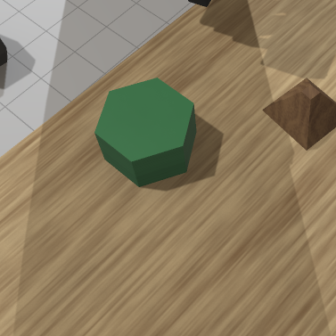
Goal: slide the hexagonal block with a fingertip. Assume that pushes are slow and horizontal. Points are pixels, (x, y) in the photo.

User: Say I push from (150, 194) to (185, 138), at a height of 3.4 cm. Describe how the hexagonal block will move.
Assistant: It slides, and turns counterclockwise by about 30° (seen from above).
